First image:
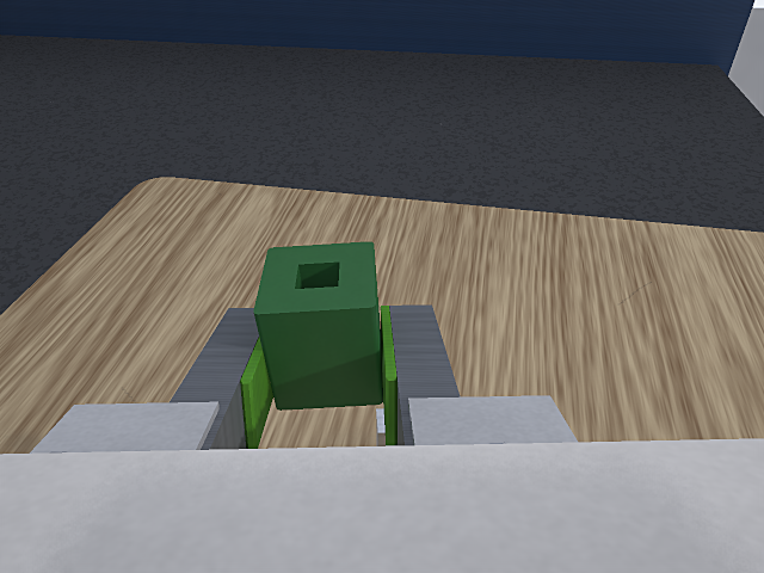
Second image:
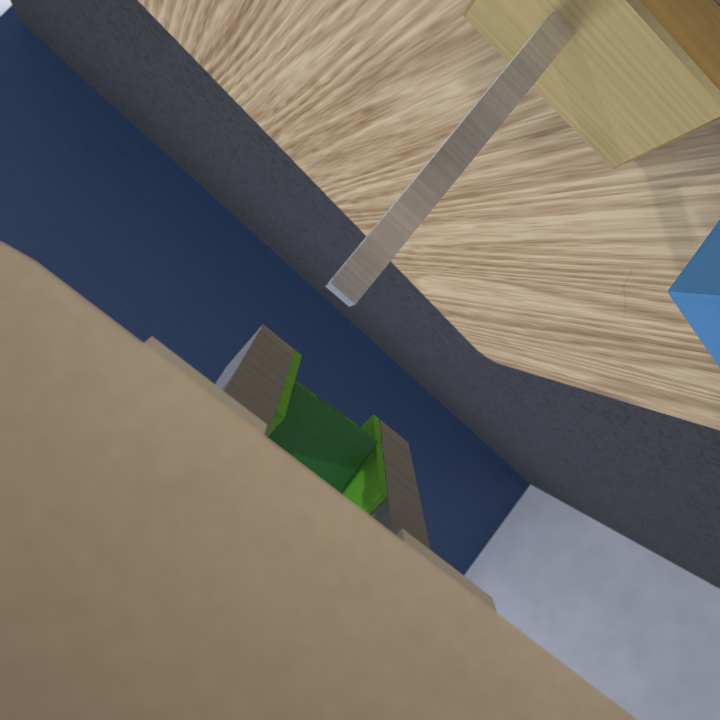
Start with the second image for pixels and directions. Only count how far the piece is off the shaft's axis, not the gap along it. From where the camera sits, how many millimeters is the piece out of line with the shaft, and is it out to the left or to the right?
11.4 mm, to the right

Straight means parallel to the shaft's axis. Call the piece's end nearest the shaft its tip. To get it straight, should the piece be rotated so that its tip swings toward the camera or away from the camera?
Away from the camera

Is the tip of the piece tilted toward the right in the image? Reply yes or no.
no
